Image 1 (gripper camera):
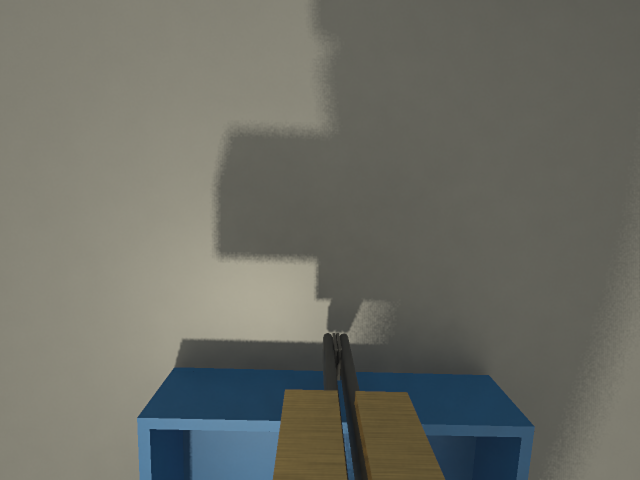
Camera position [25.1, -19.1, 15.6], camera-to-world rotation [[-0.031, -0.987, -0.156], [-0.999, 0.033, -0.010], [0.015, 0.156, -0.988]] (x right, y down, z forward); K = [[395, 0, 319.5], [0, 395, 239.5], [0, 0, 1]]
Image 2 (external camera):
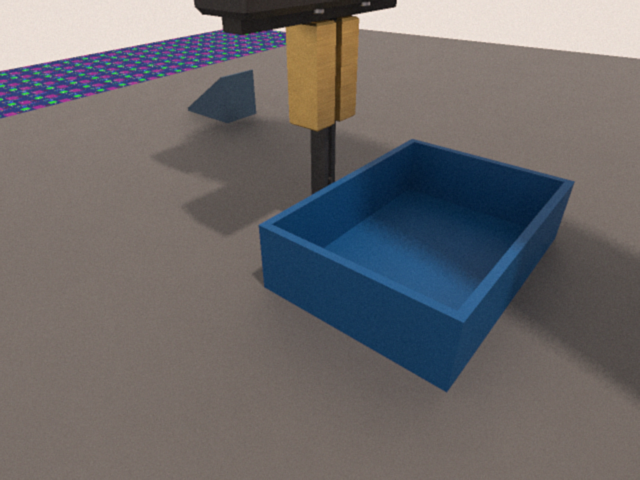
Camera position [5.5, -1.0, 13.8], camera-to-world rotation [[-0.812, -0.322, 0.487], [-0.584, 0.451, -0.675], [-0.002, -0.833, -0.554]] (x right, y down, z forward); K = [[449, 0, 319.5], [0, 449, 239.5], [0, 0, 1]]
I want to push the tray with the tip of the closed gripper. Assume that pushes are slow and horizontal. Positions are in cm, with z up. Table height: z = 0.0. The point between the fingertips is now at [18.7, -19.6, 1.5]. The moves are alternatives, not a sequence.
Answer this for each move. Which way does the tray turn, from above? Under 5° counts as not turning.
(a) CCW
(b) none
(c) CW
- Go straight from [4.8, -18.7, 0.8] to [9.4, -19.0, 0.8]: b
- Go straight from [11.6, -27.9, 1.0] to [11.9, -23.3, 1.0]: b
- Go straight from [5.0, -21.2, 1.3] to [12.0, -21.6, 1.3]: a
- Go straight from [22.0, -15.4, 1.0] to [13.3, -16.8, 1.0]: a
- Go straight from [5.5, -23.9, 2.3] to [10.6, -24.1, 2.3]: a
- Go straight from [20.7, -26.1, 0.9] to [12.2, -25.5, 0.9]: c
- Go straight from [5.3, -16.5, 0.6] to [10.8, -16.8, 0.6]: c
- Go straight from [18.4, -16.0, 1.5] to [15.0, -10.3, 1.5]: a
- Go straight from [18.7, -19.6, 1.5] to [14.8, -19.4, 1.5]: b
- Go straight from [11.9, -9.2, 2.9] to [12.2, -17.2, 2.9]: b
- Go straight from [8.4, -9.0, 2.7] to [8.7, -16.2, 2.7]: a
